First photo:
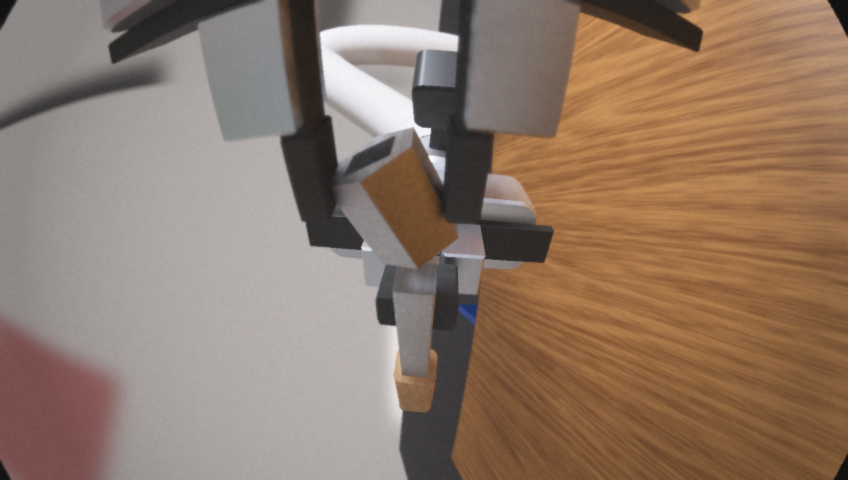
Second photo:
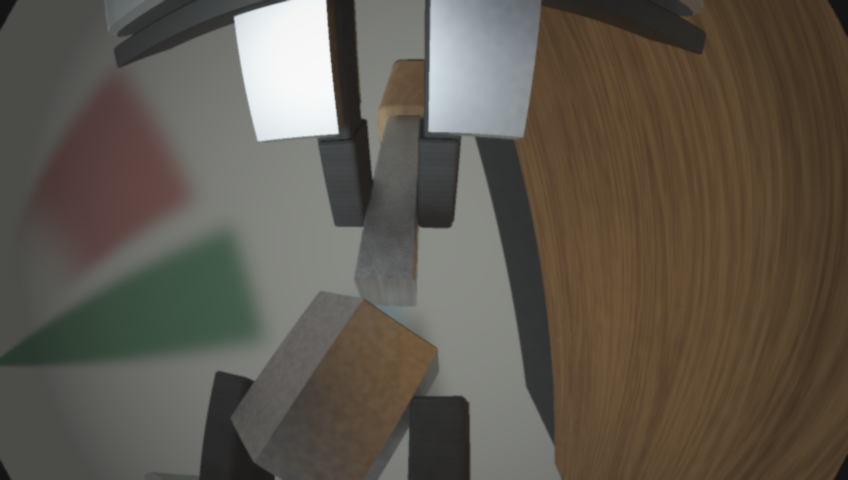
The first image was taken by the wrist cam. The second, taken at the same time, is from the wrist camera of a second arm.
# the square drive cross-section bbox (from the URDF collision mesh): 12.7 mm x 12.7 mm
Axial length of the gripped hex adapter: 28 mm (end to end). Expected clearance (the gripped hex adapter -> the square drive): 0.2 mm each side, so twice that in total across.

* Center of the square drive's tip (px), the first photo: (415, 277)
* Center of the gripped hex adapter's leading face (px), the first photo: (419, 236)
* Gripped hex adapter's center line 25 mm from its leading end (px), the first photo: (376, 166)
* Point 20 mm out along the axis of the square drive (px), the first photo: (415, 227)
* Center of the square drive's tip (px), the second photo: (386, 293)
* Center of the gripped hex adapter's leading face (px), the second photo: (381, 333)
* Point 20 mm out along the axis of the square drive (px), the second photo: (379, 384)
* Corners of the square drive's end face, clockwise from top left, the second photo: (352, 277), (415, 279), (416, 306), (363, 304)
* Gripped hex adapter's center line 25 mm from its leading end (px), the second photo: (308, 448)
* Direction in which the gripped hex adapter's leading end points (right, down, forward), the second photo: [0.46, -0.71, 0.54]
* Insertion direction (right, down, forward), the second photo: [0.02, -0.80, 0.60]
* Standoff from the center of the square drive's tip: 1.1 cm
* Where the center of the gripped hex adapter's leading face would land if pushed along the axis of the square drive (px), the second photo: (386, 279)
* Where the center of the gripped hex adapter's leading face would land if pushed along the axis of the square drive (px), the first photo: (419, 262)
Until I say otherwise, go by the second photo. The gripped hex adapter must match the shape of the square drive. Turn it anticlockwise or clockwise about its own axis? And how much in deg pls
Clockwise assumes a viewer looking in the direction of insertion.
Clockwise, 5°
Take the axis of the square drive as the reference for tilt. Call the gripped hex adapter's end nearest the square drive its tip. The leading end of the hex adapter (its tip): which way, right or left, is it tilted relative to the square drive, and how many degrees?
Right, 26°
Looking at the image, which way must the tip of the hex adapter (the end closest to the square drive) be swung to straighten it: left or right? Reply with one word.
left
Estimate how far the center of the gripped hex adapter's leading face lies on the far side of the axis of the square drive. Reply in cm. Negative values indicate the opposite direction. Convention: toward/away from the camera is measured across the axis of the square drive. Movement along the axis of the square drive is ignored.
-0.6
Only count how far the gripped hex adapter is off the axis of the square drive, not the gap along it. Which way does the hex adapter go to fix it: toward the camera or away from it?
Away from the camera, 6 mm.
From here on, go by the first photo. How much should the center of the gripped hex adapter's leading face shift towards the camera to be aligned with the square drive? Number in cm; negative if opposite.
0.6
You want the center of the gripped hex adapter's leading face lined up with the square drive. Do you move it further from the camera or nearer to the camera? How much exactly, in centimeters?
Nearer, 0.6 cm
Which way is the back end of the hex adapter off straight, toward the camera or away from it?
Away from the camera, by 2°.
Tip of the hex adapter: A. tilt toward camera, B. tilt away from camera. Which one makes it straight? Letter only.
B
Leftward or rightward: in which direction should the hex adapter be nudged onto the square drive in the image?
Leftward
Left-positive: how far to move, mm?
1 mm
